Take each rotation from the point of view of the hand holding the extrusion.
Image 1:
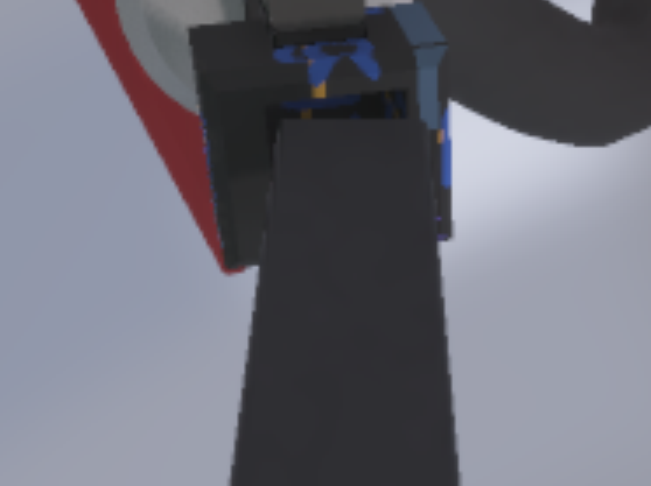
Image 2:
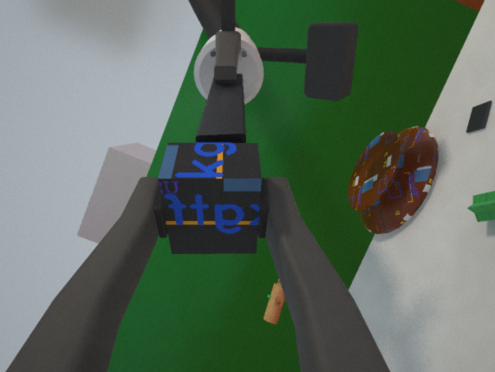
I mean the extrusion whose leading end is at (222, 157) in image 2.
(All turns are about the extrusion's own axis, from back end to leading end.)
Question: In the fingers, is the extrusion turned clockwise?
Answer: Yes

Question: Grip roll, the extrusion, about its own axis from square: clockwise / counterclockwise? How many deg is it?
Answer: 3° clockwise
